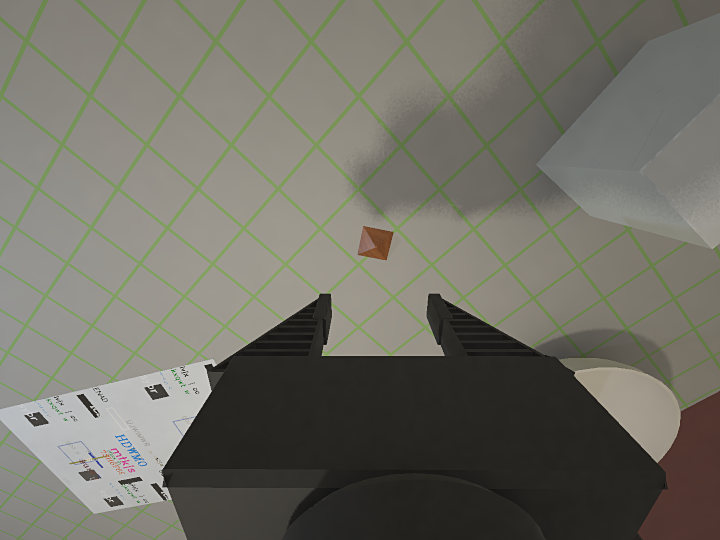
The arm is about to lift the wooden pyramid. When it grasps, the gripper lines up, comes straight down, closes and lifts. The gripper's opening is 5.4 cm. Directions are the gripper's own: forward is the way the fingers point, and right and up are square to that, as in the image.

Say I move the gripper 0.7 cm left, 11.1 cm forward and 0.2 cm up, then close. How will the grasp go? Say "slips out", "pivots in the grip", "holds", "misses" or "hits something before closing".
slips out
